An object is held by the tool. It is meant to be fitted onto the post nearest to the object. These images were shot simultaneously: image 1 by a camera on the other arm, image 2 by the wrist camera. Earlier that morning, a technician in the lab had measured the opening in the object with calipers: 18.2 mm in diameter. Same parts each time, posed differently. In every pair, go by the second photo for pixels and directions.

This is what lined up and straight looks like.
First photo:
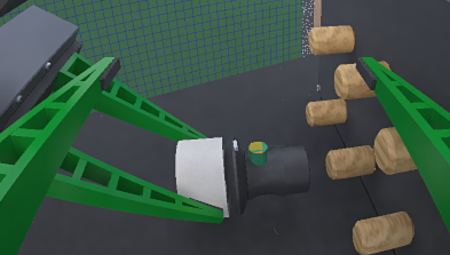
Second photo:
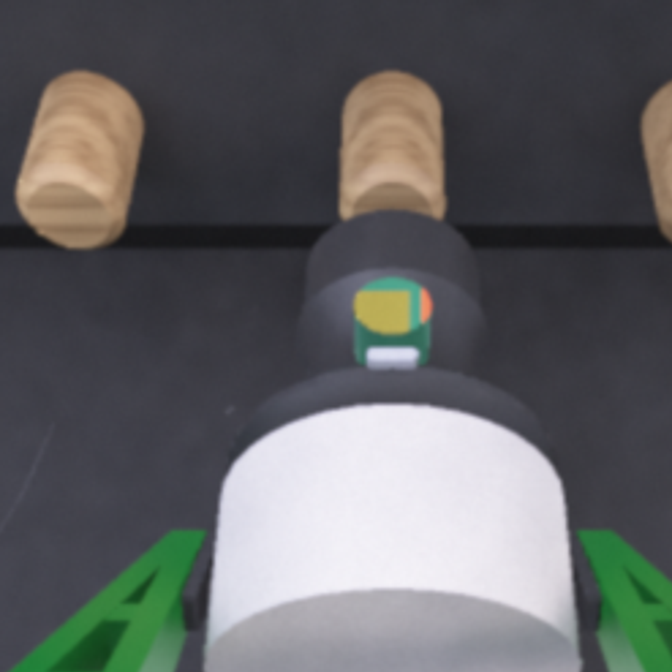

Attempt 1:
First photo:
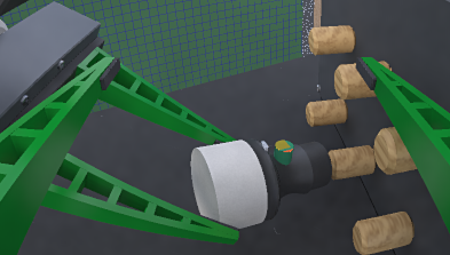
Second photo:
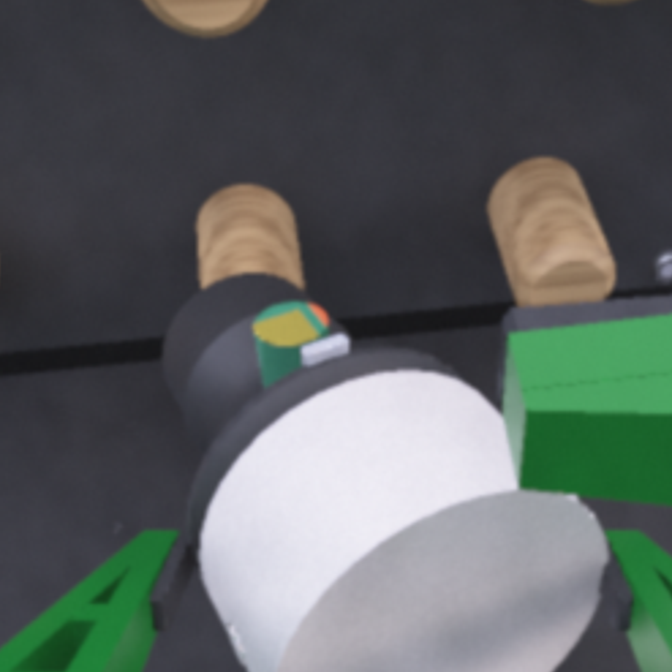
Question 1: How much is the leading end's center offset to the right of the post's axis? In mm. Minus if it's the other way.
-2.4
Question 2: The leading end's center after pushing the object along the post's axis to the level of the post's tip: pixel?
[240, 325]
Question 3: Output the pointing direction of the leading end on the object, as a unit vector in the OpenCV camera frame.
[-0.45, -0.65, 0.61]
